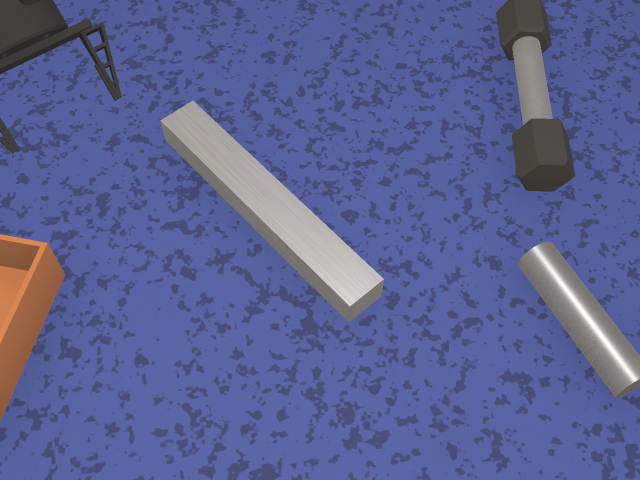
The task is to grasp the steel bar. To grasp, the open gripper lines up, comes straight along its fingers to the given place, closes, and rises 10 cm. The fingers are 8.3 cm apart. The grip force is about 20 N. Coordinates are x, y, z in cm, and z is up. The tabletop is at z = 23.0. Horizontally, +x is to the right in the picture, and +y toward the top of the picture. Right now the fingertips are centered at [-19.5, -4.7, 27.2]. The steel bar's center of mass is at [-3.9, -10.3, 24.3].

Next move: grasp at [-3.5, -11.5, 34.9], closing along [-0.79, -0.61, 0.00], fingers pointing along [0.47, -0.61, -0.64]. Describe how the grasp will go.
The fingers miss it, and close on air.
